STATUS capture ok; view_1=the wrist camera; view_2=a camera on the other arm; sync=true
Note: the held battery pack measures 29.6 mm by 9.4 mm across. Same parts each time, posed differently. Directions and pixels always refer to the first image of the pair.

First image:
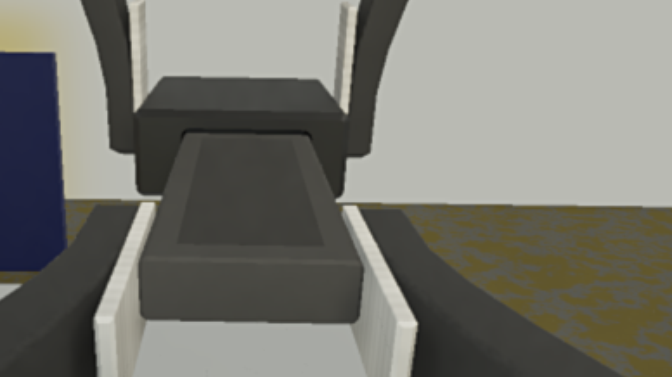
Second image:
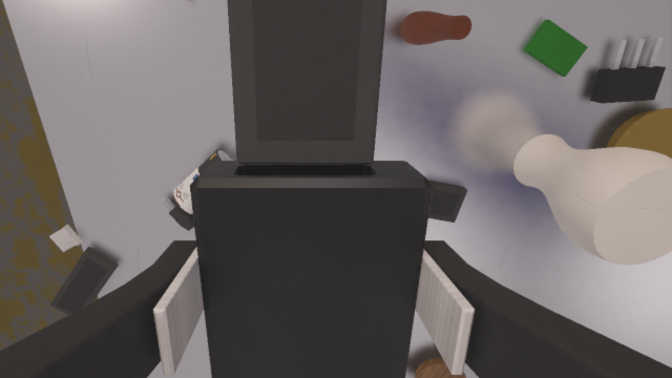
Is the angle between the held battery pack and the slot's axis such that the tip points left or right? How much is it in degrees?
0°

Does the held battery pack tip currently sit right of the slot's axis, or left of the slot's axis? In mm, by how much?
0.0 mm

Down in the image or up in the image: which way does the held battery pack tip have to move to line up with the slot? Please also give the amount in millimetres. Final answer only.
Down, 0.1 mm

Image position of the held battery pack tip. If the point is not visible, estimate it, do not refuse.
[246, 153]

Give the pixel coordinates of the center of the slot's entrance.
[246, 152]

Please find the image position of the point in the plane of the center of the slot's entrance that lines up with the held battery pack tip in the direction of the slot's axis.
[246, 151]

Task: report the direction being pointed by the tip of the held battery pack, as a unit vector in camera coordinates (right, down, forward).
[0.01, -0.37, 0.93]

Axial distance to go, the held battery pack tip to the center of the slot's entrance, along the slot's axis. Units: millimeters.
2.1 mm

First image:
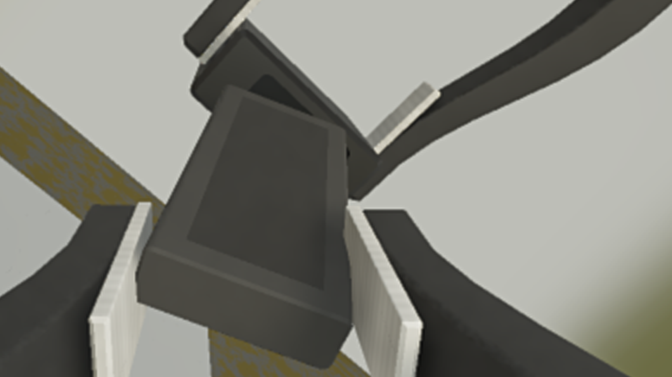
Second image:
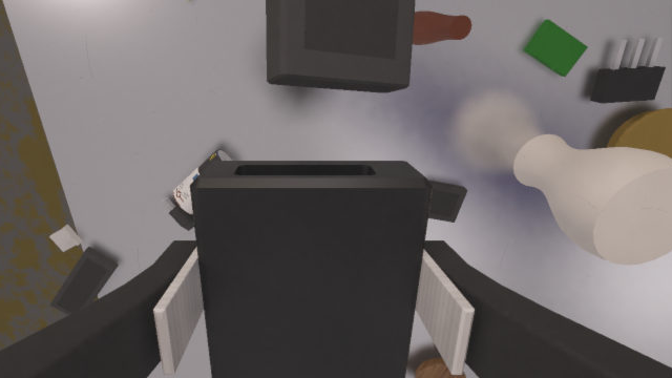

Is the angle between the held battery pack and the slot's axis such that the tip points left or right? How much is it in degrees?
Right, 7°

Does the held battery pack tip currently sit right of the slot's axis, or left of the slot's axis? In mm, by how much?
Left, 5.3 mm

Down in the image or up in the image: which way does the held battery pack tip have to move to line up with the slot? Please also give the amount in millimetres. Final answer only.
Down, 4.8 mm

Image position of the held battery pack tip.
[279, 124]

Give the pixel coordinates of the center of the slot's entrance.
[295, 128]

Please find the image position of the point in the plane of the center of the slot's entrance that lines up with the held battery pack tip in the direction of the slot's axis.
[275, 110]

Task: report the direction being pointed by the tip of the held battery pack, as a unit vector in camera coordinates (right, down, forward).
[0.13, -0.49, 0.86]

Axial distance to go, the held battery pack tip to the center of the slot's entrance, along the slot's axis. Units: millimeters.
17.4 mm

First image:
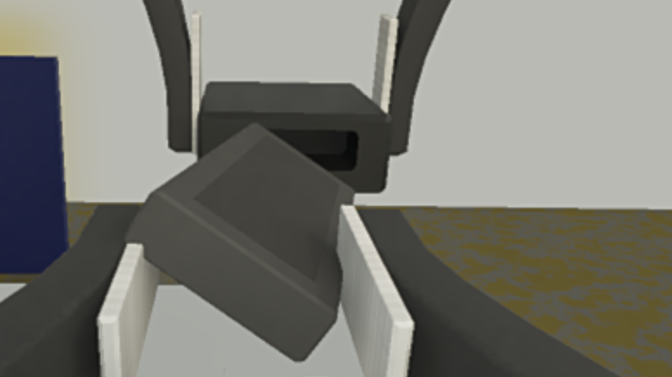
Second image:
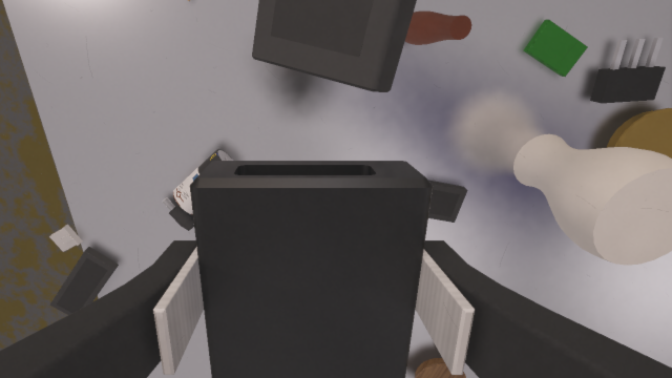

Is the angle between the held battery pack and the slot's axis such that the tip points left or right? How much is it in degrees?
Right, 11°

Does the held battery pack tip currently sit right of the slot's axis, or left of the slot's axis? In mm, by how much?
Left, 2.8 mm

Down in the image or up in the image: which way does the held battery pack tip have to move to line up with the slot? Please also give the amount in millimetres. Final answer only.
Up, 0.6 mm

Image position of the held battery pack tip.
[294, 172]

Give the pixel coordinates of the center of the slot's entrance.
[298, 150]

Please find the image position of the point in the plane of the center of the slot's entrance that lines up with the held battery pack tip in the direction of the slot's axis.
[288, 152]

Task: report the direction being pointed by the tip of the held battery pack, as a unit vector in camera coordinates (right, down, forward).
[0.20, -0.29, 0.94]

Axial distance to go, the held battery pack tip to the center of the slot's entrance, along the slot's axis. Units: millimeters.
19.5 mm

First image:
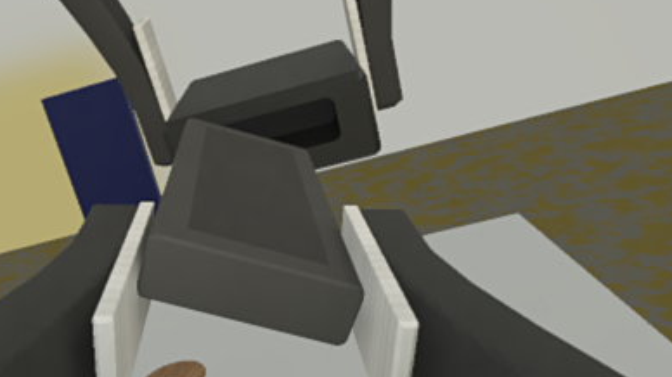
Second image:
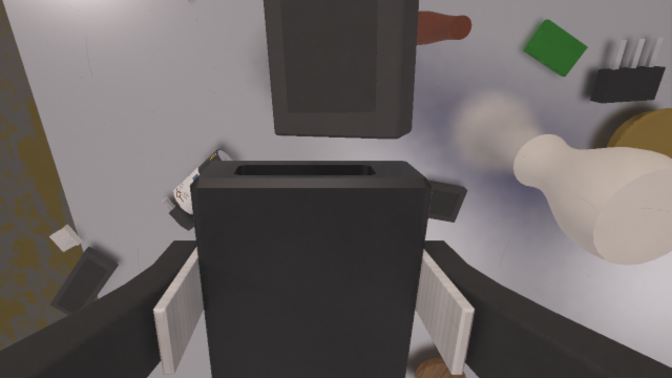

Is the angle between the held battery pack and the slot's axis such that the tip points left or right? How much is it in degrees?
Left, 3°

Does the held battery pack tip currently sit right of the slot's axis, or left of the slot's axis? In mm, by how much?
Left, 7.1 mm

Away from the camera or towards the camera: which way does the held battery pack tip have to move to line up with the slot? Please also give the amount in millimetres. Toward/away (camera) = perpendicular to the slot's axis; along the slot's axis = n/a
Towards, 3.0 mm

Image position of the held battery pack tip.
[243, 152]

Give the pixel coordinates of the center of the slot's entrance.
[274, 134]

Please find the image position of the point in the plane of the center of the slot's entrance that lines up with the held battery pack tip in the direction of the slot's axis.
[245, 143]

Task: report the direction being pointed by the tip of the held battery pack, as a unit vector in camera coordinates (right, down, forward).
[0.00, -0.38, 0.93]

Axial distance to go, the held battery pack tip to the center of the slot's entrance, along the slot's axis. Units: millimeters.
7.7 mm

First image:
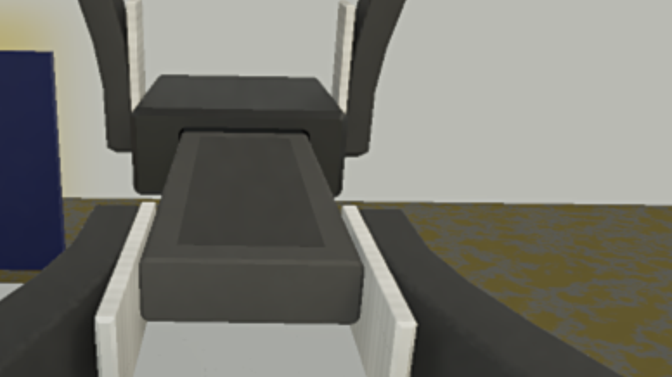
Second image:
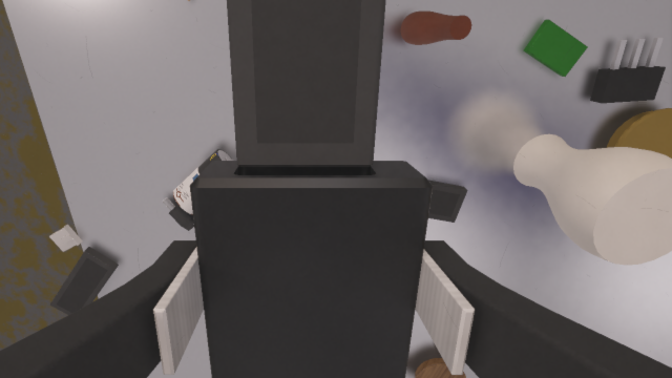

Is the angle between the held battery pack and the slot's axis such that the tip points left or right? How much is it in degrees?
0°

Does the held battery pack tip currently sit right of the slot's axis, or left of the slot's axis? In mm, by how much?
0.0 mm

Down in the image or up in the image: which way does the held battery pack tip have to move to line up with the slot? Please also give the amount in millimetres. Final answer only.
0.0 mm

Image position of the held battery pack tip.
[244, 152]

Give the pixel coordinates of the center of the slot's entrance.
[243, 150]

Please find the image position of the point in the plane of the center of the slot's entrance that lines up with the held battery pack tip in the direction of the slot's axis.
[243, 150]

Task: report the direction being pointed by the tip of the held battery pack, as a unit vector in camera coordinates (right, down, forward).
[0.00, -0.38, 0.93]

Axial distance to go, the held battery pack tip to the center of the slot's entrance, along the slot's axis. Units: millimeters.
1.5 mm
